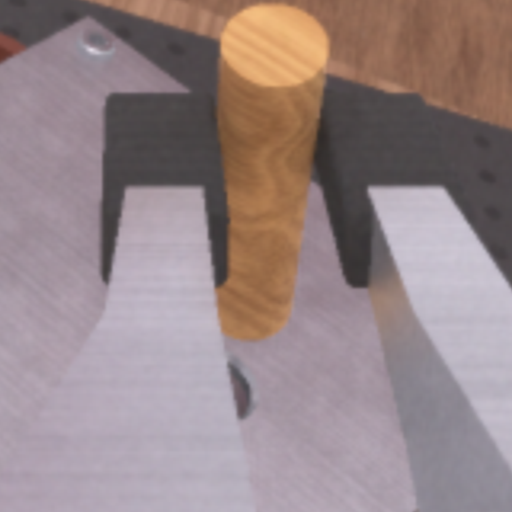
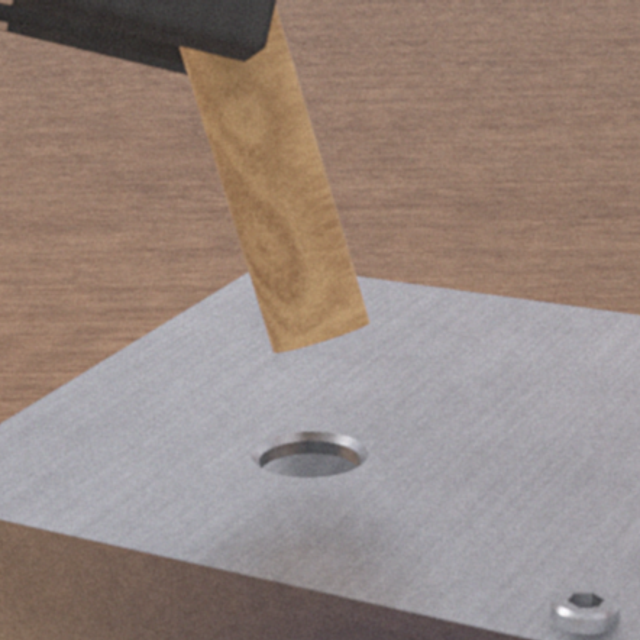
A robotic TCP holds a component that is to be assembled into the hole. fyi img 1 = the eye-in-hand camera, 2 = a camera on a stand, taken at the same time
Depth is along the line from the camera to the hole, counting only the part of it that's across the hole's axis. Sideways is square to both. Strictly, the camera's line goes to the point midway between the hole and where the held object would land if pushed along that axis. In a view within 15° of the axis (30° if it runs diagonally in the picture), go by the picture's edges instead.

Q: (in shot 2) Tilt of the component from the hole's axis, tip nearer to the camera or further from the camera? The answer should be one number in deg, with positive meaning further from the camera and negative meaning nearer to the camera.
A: -15
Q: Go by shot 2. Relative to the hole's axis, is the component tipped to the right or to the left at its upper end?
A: left
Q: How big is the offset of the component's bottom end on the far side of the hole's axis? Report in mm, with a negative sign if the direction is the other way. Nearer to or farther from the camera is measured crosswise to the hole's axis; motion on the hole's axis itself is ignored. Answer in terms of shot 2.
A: 0
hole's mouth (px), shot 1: (212, 381)
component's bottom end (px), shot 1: (248, 302)
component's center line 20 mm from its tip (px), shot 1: (258, 204)
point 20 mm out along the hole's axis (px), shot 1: (270, 267)
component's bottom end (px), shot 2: (321, 337)
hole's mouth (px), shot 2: (309, 454)
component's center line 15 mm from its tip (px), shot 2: (278, 194)
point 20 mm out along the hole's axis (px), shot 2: (307, 269)
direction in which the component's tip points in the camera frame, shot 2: [0.30, 0.94, 0.15]
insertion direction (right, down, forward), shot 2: [0.05, 0.90, 0.43]
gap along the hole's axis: 13 mm
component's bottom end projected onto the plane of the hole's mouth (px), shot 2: (322, 453)
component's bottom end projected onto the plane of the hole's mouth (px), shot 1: (211, 373)
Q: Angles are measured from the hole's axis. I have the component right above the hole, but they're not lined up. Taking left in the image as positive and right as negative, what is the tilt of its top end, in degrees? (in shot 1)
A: 11°
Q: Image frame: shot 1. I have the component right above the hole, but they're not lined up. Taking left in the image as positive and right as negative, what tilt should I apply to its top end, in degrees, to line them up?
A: -11°
